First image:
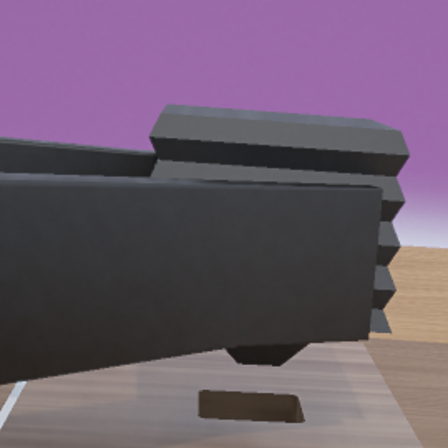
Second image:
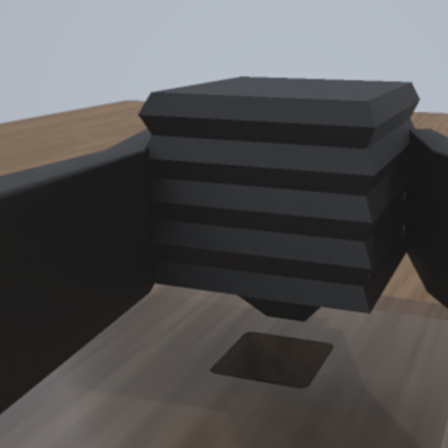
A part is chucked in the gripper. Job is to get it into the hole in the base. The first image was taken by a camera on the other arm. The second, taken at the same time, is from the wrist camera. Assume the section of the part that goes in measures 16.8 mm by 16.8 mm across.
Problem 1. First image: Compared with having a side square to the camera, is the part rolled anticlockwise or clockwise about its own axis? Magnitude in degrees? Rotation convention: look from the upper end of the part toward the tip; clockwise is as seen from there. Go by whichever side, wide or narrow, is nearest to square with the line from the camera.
4° anticlockwise
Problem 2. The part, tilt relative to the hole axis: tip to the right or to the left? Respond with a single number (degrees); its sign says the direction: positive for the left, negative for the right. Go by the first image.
0
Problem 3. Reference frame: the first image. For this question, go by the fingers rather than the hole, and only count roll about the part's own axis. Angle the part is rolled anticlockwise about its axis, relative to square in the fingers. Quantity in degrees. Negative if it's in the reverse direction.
-19
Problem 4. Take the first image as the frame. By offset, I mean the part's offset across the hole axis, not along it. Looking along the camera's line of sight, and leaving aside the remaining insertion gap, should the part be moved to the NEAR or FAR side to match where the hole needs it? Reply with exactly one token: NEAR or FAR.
FAR
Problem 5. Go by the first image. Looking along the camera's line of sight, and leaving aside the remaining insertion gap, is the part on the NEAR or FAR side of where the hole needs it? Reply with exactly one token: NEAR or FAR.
NEAR
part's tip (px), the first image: (258, 359)
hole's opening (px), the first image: (250, 405)
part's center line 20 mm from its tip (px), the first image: (266, 237)
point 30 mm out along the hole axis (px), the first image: (261, 226)
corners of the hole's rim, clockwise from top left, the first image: (198, 389), (297, 394), (306, 423), (197, 418)
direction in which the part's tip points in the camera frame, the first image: [-0.07, 0.95, 0.29]
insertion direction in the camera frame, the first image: [-0.07, 0.96, 0.29]
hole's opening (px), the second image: (274, 357)
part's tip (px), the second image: (291, 311)
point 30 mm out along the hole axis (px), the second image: (273, 190)
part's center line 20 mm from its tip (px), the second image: (292, 198)
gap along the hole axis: 9 mm
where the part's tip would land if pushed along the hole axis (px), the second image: (291, 358)
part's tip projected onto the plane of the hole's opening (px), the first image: (254, 411)
